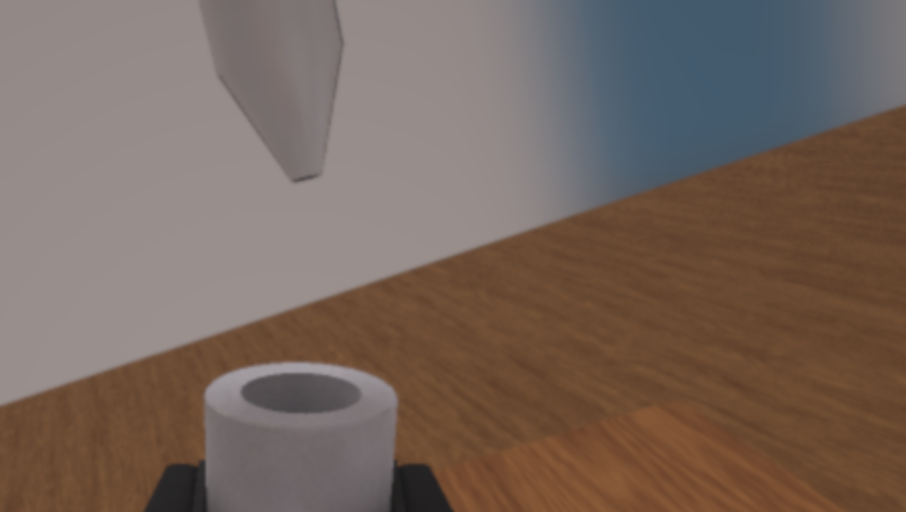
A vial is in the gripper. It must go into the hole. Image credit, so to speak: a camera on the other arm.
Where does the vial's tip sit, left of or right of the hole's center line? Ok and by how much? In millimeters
0.0 mm
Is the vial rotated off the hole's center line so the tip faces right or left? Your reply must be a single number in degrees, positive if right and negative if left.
14
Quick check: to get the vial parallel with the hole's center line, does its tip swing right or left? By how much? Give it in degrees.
Left, 14°
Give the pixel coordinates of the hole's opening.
(301, 392)
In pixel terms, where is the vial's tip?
(306, 178)
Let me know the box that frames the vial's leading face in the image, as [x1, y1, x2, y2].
[291, 174, 321, 182]
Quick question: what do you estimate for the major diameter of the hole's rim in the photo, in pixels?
121 px
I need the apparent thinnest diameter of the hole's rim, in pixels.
41 px
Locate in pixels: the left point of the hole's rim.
(240, 390)
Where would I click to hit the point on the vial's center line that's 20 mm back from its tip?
(270, 16)
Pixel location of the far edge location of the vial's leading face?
(306, 176)
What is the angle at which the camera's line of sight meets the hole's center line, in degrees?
70°
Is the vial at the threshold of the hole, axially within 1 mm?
No
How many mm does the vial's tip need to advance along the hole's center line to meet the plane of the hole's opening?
30.0 mm
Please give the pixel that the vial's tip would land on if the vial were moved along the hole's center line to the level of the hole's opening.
(301, 392)
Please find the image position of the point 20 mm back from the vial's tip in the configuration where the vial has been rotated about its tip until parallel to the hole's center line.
(310, 12)
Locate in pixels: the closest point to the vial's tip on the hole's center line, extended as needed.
(306, 178)
